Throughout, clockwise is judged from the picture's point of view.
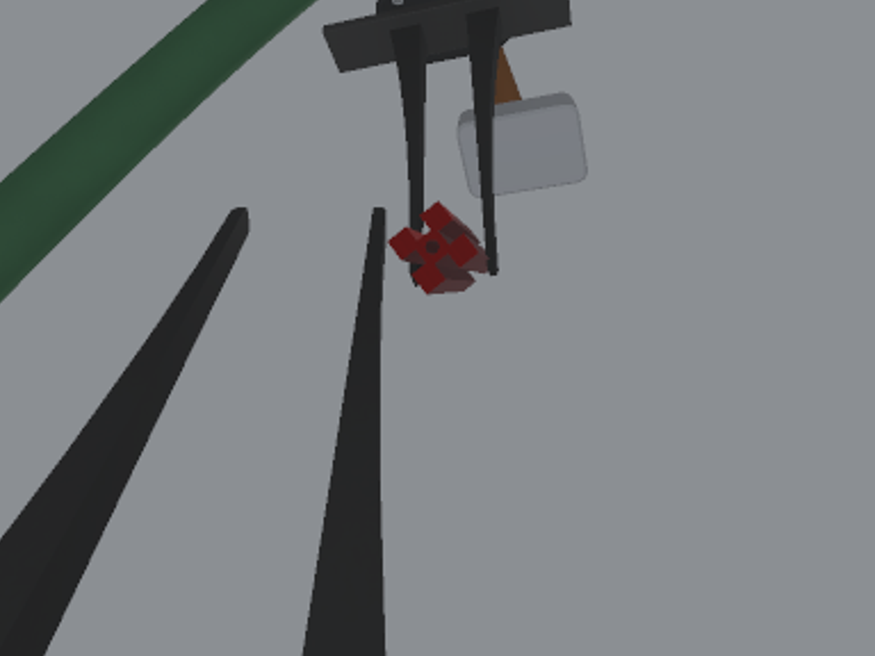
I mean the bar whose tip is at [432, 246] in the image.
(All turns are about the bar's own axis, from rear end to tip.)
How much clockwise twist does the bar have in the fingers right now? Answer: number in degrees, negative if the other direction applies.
-30
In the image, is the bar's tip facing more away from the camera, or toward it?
Toward
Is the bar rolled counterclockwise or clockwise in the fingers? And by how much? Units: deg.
30° counterclockwise
